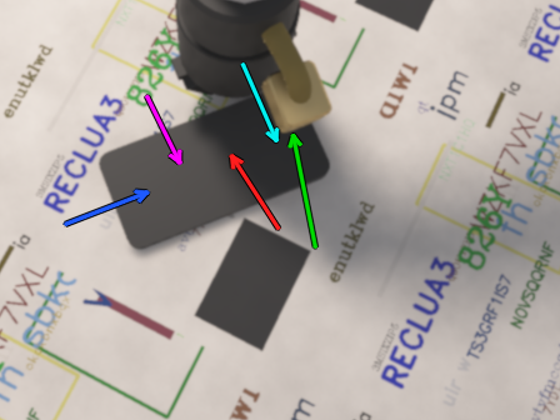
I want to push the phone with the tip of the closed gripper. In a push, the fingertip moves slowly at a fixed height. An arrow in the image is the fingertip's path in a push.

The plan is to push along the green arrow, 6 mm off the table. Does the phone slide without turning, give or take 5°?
No.
